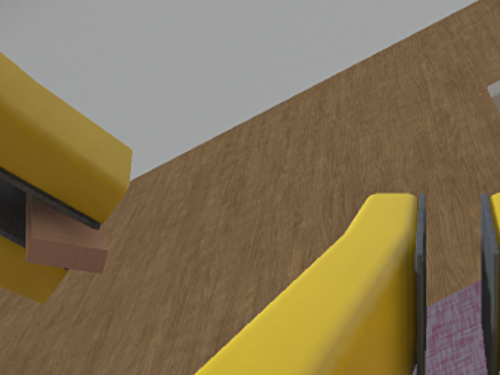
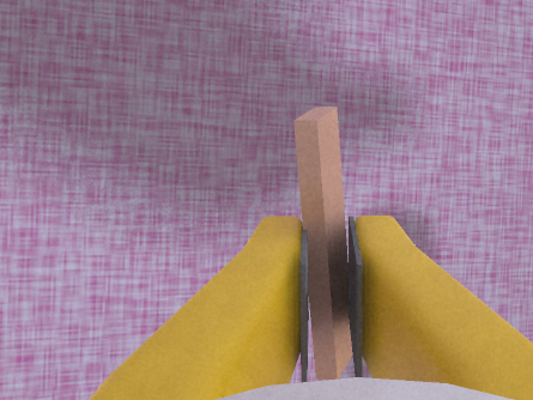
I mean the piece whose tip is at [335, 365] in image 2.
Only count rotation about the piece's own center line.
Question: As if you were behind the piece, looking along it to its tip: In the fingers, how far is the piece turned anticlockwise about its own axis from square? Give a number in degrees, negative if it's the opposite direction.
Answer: -18
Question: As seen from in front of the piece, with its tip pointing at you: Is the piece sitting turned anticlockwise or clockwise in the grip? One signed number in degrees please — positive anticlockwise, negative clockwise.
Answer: 18
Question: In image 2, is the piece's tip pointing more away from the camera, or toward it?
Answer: Away
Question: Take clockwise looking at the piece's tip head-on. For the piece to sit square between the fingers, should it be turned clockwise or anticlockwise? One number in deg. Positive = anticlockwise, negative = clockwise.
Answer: -18
